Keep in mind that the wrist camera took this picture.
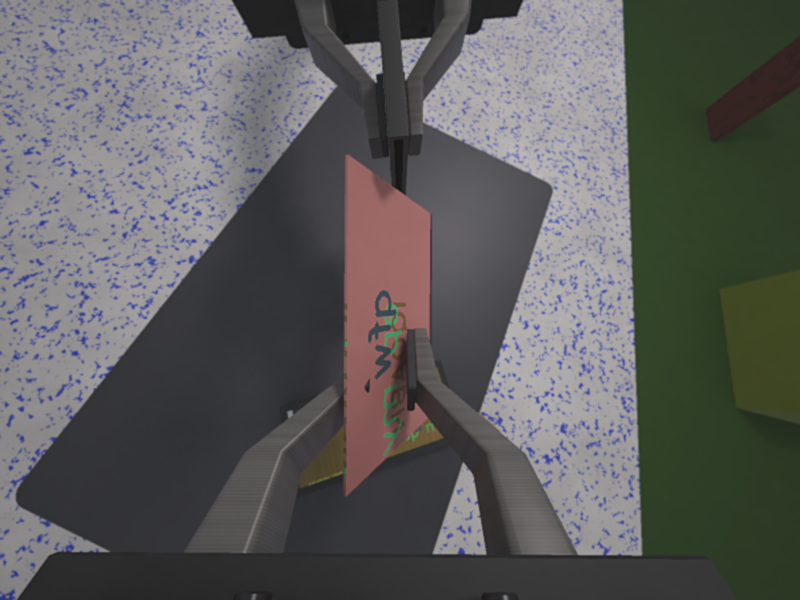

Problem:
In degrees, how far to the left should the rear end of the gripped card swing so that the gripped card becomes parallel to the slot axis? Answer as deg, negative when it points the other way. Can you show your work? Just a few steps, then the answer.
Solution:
Tip at (400, 192)
50 mm back along its center line: (399, 339)
If it were straight, that would be at (412, 339)
The difference has a component of 13.4 px to the left
At about 2.95 px/mm, that's 13.4 / 2.95 = 4.5 mm
Its rear end leans asin(4.5 / 50) = 5° that way, so its tip points to the right
Answer: -5
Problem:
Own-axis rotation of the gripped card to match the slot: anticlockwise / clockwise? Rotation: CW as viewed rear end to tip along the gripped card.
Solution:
clockwise
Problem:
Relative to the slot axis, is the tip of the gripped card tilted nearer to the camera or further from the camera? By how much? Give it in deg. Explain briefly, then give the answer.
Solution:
If it were straight, the gripped card would be seen about 68° from end-on
It's seen about 68° from end-on
Its rear end leans 68 - 68 = 0°
Answer: 0°
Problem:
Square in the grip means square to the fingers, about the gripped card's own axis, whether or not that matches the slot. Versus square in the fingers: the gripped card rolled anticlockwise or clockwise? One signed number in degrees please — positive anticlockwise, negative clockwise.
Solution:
30
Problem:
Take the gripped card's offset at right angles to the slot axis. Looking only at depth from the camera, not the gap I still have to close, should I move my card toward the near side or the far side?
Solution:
Toward the far side.
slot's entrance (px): (399, 185)
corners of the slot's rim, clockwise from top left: (394, 139), (403, 139), (401, 210), (396, 210)
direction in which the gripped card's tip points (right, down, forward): [0.01, -1.00, 0.00]
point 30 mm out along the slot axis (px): (405, 265)
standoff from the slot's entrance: 6.1 mm
